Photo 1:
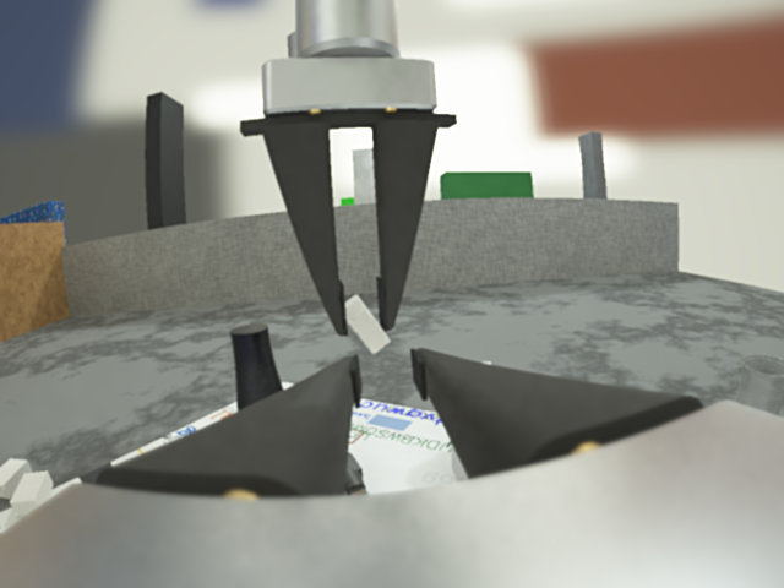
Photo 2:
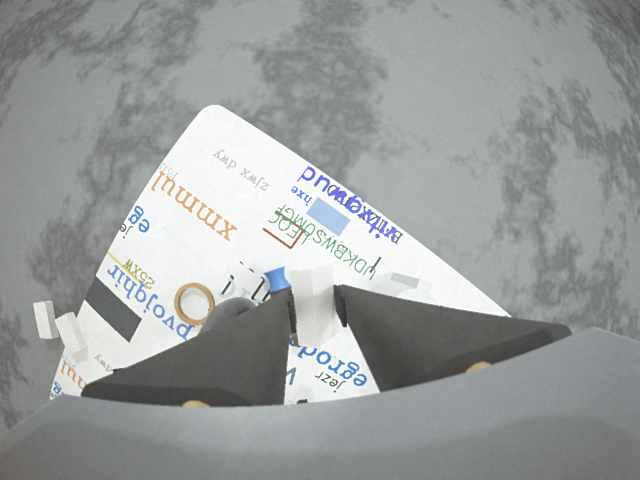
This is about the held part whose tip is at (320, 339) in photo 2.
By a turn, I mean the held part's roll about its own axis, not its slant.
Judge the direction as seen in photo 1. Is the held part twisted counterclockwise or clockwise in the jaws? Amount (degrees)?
Counterclockwise, 31.5°
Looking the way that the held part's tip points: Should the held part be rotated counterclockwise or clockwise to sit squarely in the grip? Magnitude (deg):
Counterclockwise, 31.5°
